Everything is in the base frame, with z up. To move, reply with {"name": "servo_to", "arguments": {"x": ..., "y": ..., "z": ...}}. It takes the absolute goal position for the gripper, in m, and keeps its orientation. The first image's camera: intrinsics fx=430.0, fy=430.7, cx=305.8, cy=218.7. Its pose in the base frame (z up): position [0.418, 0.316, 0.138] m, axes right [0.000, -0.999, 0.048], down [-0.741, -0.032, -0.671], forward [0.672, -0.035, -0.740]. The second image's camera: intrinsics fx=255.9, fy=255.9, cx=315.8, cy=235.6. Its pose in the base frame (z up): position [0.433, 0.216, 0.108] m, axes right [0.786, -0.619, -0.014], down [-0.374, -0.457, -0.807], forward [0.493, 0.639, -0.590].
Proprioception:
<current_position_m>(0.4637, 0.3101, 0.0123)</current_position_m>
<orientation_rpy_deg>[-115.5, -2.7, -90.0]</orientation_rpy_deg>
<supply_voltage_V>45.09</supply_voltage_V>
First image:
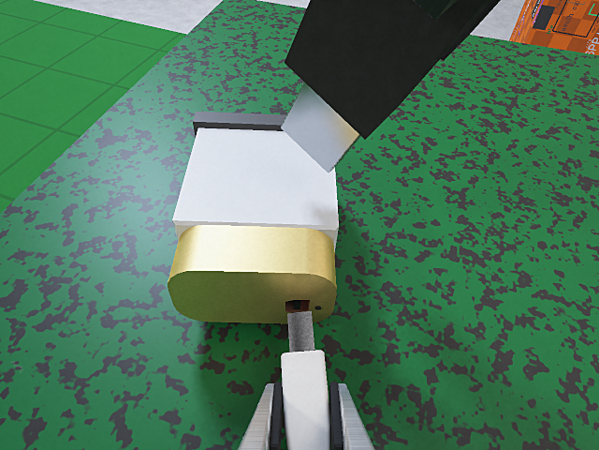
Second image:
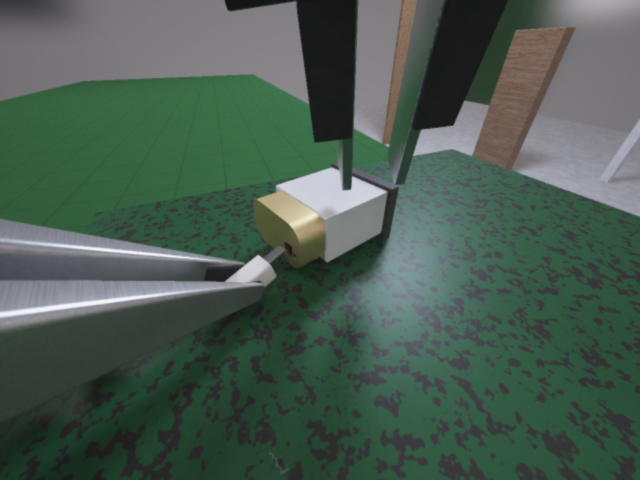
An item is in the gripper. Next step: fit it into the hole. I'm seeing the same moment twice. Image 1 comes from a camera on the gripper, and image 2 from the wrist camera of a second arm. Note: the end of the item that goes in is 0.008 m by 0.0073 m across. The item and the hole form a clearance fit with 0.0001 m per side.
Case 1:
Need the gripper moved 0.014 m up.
{"name": "servo_to", "arguments": {"x": 0.4637, "y": 0.3101, "z": 0.0263}}
